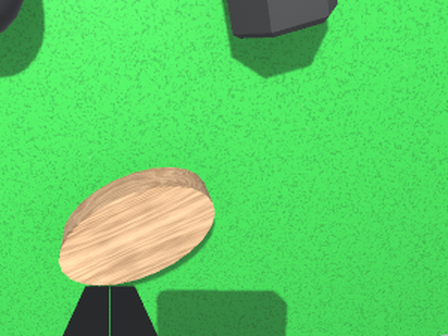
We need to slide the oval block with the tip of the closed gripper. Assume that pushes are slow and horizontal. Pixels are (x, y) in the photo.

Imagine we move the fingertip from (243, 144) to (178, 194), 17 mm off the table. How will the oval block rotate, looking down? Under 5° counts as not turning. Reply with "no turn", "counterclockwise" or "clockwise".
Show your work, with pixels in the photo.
In the photo, it goes mostly left.
The center of mass is at (134, 226).
The push's line passes through the center of mass.
Pushing left, through the center of mass, slides it with almost no turn.
Answer: no turn
